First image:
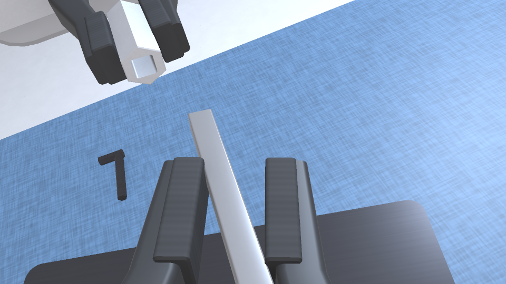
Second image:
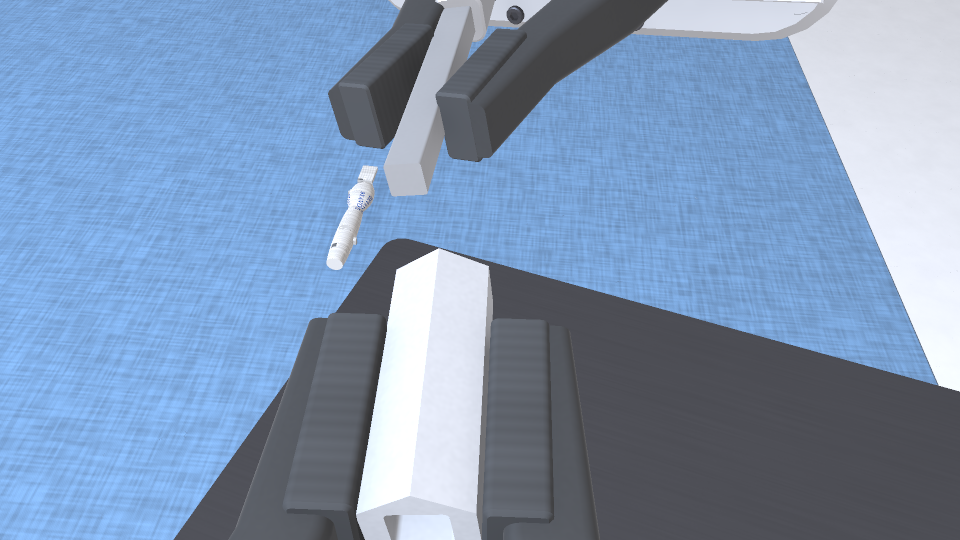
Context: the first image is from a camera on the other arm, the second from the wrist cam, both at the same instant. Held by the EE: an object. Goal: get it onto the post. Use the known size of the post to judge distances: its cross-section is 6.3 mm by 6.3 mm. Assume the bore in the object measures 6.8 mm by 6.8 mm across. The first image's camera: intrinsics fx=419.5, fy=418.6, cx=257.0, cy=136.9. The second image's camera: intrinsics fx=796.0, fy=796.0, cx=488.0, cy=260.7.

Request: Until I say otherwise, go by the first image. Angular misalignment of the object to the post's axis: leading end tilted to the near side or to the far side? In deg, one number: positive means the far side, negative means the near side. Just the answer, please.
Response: -3

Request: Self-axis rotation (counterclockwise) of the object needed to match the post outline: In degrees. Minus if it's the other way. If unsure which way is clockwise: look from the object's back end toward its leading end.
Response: 4

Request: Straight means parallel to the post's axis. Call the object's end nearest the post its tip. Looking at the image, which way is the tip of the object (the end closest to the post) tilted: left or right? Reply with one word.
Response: right

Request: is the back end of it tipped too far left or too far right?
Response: left
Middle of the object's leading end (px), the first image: (144, 66)
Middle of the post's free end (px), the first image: (200, 119)
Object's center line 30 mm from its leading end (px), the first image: (128, 24)
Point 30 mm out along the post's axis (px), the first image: (181, 59)
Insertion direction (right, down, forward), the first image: [0.30, 0.67, -0.67]
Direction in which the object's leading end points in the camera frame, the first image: [0.37, 0.62, -0.69]
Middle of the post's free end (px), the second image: (405, 180)
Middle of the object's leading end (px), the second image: (445, 285)
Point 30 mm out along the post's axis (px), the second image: (362, 307)
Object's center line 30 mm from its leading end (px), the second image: (425, 483)
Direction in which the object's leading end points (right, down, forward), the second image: [0.04, -0.69, 0.72]
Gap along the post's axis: 27.6 mm
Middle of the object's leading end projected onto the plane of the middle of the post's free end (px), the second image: (473, 168)
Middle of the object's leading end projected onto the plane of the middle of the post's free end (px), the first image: (156, 125)
